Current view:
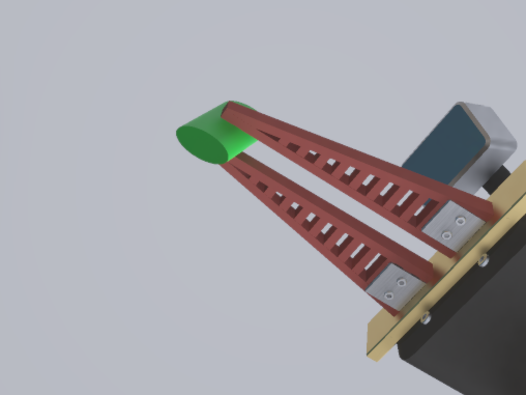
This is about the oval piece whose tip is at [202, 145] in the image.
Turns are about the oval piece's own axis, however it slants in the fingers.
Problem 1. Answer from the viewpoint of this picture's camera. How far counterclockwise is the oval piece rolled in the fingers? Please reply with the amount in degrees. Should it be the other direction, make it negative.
13
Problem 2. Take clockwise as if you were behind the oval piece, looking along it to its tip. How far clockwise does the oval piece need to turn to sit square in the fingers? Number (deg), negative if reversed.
-13
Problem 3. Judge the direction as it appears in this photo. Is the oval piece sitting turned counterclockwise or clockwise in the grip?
counterclockwise
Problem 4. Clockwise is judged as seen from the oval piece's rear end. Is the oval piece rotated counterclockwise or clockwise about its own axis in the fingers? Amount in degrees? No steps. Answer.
clockwise, 13 degrees
